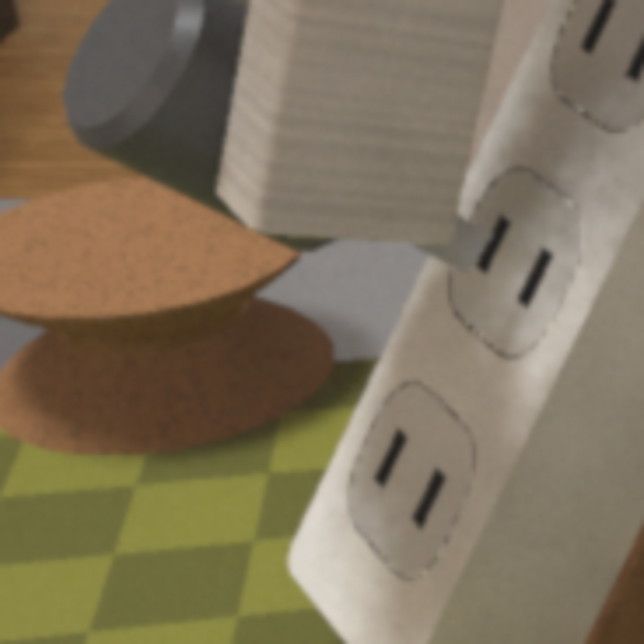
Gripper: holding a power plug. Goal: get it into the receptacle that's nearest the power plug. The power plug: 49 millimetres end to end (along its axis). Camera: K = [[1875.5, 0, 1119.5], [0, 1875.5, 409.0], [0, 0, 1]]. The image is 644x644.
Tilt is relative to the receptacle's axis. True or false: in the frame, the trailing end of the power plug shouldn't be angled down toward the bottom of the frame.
False
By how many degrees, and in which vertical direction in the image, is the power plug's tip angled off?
9° down
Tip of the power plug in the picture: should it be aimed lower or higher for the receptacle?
higher
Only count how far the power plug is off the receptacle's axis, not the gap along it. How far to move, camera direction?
2.7 mm toward the camera.
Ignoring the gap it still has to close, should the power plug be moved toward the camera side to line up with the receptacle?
Yes
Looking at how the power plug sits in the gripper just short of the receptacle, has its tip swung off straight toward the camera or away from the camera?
Its tip has swung 2° away from the camera.
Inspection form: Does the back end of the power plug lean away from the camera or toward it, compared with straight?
The back end leans 2° toward the camera.
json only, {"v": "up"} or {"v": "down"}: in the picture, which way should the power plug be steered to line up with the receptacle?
{"v": "down"}
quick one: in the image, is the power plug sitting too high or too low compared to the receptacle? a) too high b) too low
a
